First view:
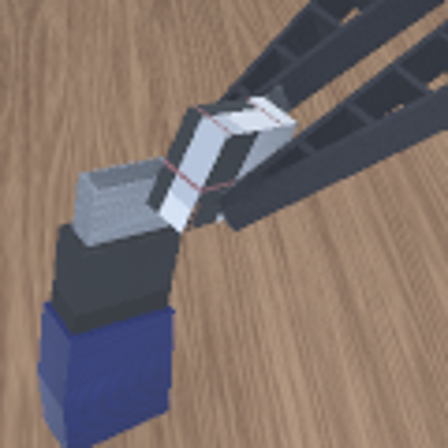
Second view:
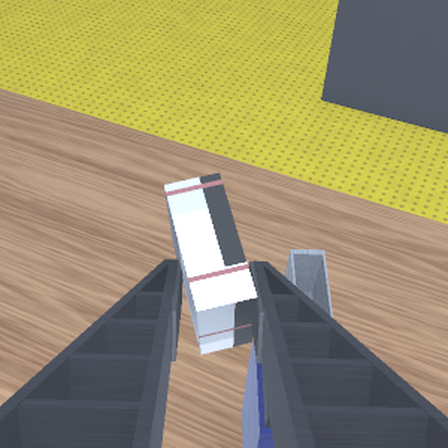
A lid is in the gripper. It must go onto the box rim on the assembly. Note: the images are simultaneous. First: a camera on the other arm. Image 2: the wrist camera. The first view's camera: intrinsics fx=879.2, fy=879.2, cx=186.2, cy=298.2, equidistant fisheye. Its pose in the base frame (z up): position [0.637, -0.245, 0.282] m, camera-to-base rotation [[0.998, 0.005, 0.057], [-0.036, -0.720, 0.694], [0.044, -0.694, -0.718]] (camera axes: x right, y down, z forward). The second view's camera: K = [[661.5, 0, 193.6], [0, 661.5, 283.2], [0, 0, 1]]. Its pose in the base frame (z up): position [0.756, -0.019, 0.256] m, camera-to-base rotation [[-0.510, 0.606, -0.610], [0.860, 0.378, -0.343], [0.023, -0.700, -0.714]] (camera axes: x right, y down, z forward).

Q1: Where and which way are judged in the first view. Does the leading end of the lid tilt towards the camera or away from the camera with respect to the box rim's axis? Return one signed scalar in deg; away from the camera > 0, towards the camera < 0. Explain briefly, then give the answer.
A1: Leading end at (201, 207)
20 mm back along its center line: (231, 144)
If it were straight, that would be at (215, 142)
The difference has a component of 3.2 px away from the camera
At about 2.04 px/mm, that's 3.2 / 2.04 = 1.6 mm
Its tail end leans asin(1.6 / 20) = 5° that way, so its leading end points towards the camera
So: -5
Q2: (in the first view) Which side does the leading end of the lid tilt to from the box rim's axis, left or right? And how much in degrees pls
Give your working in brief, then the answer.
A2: Leading end at (201, 207)
20 mm back along its center line: (231, 144)
If it were straight, that would be at (215, 142)
The difference has a component of 16.2 px right
At about 4.05 px/mm, that's 16.2 / 4.05 = 4.0 mm
Its tail end leans asin(4.0 / 20) = 12° that way, so its leading end points left
So: 12° left
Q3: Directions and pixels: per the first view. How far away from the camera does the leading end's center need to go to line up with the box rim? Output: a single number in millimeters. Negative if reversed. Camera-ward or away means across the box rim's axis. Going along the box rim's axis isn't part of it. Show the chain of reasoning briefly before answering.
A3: The first view: leading end at (201, 207), box rim at (130, 173)
The second view: leading end at (211, 291), box rim at (312, 290)
Let g be the gap along the axis, d the offset away from the first view's camera, and s the offset to the right in the first view
s ≈ 20.5 mm
In the first view it looks -5.8 mm out along the axis: 0.84 g + 0.55 d - 0.03 s = -5.8
In the second view it looks -24.0 mm across the axis (right is positive): 0.94 d - 0.33 s = -24.0
Solving: g = 5.8 mm, d = -18.3 mm
So: +18.3
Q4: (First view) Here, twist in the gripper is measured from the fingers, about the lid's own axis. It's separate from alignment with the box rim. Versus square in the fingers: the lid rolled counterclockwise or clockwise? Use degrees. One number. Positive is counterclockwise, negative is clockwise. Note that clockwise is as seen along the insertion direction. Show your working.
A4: Across its leading end, its midline runs from (184, 193) to (218, 222)
Square in the fingers, that would run from (188, 192) to (214, 222)
So it's rolled about 15° counterclockwise
So: +15
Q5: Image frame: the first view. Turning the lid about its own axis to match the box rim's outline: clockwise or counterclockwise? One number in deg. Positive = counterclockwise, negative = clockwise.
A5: -14
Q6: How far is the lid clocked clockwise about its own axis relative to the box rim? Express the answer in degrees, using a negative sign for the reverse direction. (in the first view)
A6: -14
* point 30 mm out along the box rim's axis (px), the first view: (145, 79)
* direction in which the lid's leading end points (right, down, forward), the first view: [-0.37, 0.74, 0.57]
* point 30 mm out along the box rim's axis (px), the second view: (334, 214)
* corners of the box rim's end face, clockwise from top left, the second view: (290, 249), (324, 249), (335, 335), (298, 334)
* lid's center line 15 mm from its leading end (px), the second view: (209, 266)
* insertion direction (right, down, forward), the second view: [-0.02, 0.59, 0.81]
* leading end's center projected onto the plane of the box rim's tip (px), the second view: (210, 304)
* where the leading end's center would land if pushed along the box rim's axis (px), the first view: (197, 224)
